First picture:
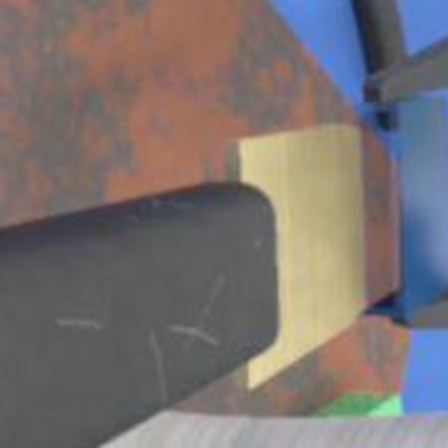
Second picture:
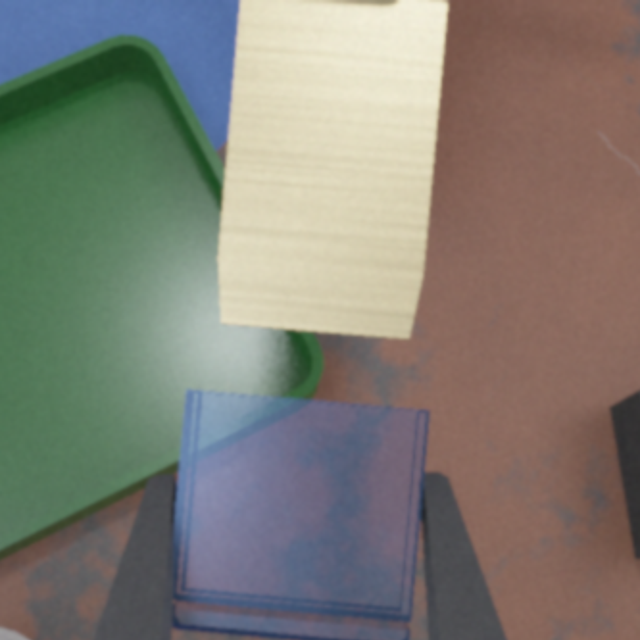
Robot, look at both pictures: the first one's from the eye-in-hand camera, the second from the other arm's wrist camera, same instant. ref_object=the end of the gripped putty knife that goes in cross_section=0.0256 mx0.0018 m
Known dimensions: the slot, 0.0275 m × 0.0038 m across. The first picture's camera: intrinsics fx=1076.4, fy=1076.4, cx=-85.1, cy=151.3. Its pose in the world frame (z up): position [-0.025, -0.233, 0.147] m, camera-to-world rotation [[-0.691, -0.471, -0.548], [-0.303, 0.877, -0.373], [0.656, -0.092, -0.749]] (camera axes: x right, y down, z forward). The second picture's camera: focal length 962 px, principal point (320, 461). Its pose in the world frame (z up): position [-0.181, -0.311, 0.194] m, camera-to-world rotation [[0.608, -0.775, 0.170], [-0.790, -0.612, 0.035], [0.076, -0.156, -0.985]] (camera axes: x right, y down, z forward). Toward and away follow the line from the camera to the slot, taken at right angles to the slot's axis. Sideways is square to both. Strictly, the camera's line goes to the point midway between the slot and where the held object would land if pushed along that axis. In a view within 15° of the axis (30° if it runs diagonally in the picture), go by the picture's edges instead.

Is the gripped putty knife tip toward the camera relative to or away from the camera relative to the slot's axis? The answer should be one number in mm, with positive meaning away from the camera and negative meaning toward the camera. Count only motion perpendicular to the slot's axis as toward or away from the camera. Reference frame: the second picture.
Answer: 0.0
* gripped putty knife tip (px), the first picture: (358, 217)
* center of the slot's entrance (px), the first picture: (378, 210)
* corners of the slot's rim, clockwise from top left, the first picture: (360, 112), (389, 111), (395, 309), (367, 307)
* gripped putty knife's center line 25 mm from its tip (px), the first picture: (293, 243)
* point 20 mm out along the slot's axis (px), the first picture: (331, 228)
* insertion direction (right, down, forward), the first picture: [0.62, -0.07, 0.78]
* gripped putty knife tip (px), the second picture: (315, 331)
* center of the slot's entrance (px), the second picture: (308, 401)
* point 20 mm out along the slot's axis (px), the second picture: (322, 242)
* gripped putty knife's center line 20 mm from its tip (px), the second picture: (329, 172)
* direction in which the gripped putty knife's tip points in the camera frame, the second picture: [-0.09, 1.00, 0.01]
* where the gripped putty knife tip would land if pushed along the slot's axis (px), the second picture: (308, 401)
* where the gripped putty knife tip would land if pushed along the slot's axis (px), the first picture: (378, 210)
